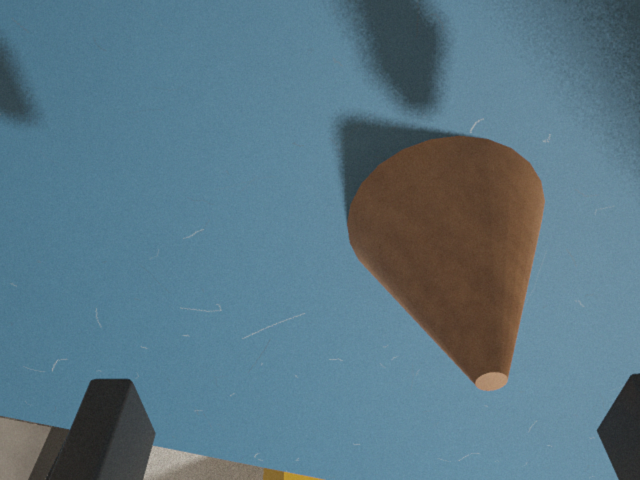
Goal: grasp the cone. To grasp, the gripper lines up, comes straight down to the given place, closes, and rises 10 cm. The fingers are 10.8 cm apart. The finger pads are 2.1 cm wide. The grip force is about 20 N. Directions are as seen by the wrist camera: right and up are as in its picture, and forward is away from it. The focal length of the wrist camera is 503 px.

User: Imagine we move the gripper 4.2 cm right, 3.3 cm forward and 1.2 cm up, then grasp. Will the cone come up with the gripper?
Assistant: Yes.
